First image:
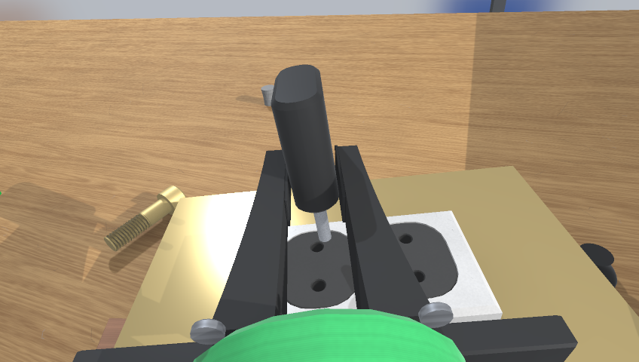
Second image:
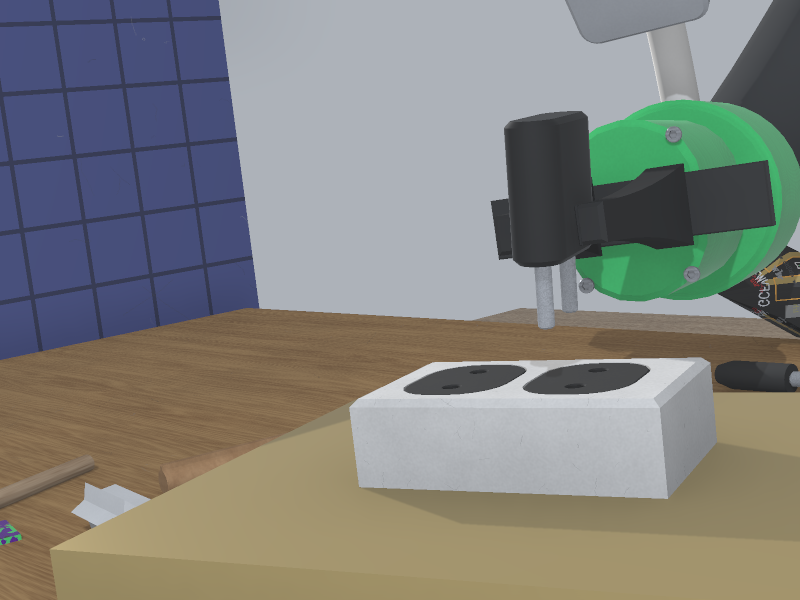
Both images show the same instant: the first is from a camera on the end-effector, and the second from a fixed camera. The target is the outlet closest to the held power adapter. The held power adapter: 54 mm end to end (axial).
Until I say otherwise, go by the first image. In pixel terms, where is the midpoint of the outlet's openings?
[317, 264]

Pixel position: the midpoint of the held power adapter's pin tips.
[323, 221]

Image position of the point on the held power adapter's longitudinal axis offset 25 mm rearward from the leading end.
[312, 164]

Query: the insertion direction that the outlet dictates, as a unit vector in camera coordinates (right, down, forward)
[0.09, 0.81, 0.59]

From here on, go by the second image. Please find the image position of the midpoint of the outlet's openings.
[587, 377]

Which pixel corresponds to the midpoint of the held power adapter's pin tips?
[558, 319]

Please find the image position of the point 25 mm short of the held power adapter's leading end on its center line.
[553, 226]

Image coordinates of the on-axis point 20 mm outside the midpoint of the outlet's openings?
[580, 304]

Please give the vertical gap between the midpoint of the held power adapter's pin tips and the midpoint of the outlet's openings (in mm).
17

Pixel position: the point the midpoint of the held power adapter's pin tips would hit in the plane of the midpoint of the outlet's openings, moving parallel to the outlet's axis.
[565, 382]

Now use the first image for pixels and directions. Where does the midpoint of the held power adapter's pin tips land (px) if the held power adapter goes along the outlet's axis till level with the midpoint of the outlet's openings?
[327, 252]

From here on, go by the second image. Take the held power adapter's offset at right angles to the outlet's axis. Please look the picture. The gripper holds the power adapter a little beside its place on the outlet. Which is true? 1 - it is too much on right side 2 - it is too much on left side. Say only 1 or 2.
2

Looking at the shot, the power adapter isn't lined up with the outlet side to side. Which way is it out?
Left

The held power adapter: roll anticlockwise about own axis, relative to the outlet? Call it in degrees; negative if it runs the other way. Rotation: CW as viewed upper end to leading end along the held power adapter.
1

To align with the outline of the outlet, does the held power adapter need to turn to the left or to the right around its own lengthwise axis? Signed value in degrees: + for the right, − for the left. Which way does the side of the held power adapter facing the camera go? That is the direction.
-1

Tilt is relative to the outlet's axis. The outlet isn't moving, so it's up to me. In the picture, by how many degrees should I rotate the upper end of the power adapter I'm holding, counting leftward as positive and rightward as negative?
2°

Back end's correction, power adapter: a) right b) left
b

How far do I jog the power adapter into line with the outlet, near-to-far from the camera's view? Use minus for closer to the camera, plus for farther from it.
+4 mm

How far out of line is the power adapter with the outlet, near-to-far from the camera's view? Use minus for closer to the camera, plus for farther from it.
-4 mm

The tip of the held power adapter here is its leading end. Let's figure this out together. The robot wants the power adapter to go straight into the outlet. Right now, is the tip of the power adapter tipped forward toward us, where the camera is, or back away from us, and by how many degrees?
Back away from us, 4 degrees.

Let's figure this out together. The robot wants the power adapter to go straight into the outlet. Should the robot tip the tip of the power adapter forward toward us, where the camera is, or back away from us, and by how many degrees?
Forward toward us, 4 degrees.

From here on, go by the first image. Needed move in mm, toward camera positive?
5 mm

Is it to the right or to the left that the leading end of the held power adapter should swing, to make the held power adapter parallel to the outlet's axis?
Left
